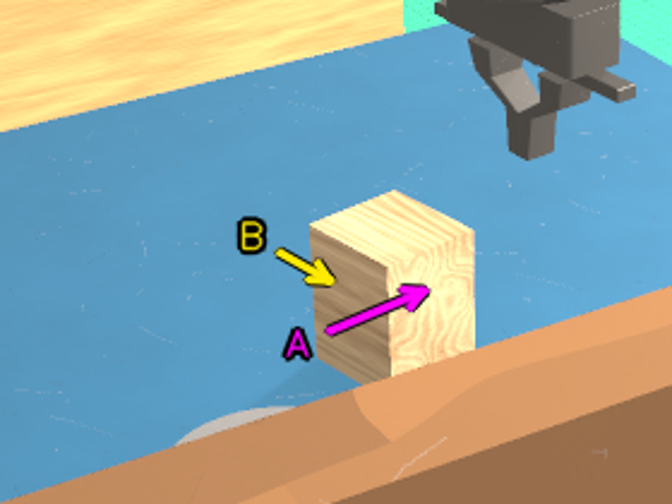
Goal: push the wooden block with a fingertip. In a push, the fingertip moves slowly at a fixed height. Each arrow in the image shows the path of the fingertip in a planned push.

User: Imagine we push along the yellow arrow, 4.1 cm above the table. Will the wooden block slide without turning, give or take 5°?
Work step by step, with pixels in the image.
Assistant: The push goes from [279, 252] to [329, 280].
In the image, it goes mostly right.
The center of mass is at [393, 295]. Projected to the push's height, it's at [392, 276].
The push's line passes below the center of mass.
Pushing right, below the center of mass, turns it counterclockwise.
Answer: No
